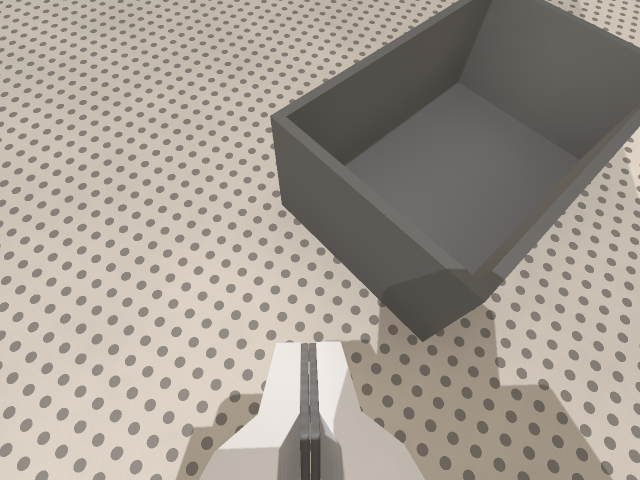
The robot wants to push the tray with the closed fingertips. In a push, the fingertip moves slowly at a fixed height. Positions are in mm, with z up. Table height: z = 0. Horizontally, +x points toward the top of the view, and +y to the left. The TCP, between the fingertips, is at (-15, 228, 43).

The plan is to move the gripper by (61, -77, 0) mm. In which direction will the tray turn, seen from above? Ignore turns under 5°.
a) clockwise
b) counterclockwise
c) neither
b
